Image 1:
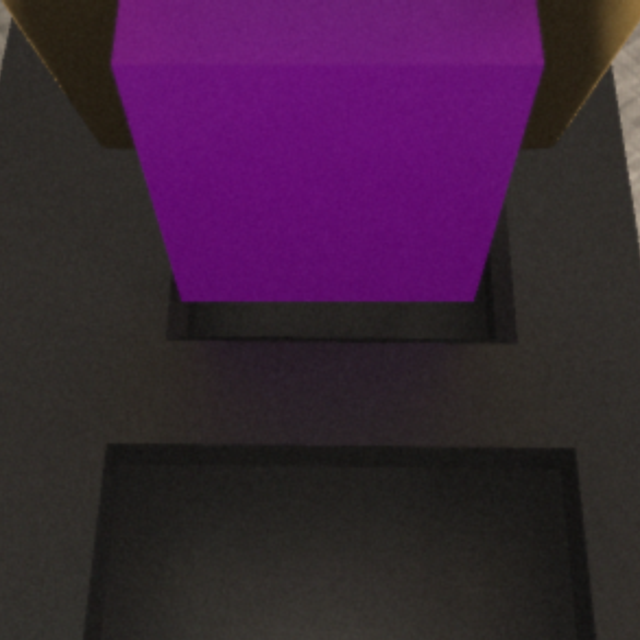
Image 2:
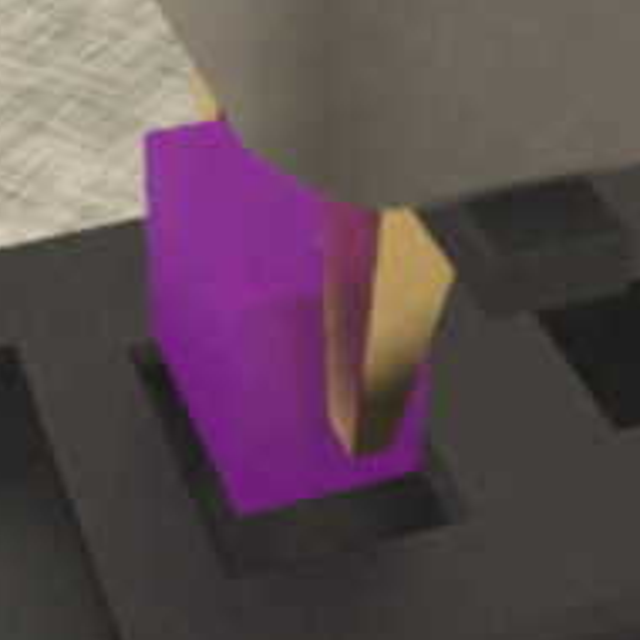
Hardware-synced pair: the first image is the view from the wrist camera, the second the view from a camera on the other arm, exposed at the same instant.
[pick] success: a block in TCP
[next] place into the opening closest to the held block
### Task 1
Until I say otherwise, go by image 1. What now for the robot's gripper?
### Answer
Move the block 1.8 mm right. Then slide it straight in.
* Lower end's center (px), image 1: (327, 224)
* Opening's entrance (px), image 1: (342, 238)
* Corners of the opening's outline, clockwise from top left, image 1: (198, 156), (486, 159), (499, 329), (183, 326)
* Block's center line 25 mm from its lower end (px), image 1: (327, 20)
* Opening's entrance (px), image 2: (292, 428)
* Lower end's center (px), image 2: (279, 398)
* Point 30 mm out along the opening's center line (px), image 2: (297, 226)
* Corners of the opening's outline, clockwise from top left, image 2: (146, 353), (337, 311), (452, 510), (239, 564)
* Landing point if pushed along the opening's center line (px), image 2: (279, 420)
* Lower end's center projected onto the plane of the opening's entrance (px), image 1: (327, 245)

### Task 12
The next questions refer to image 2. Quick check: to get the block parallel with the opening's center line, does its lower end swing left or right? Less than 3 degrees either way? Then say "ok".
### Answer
ok
